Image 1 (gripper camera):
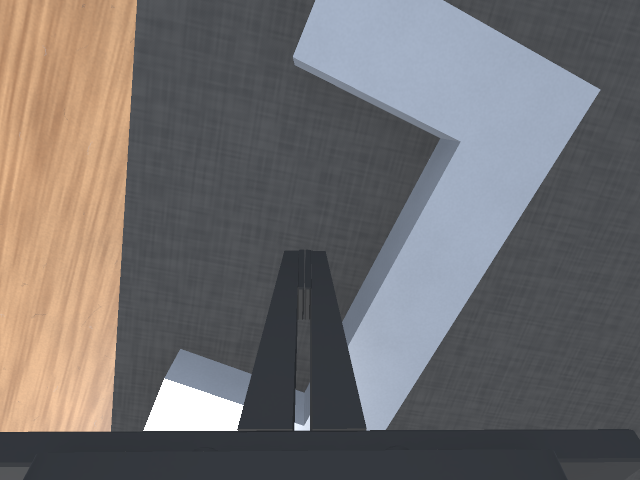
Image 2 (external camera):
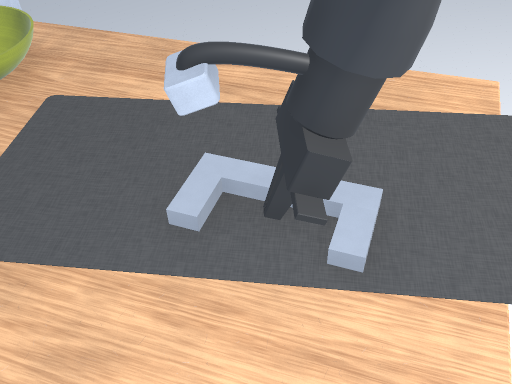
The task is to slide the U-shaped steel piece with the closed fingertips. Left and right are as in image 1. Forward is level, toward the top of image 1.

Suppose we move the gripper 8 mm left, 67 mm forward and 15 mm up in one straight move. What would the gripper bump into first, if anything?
Nothing

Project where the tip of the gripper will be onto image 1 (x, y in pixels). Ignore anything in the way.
(267, 24)
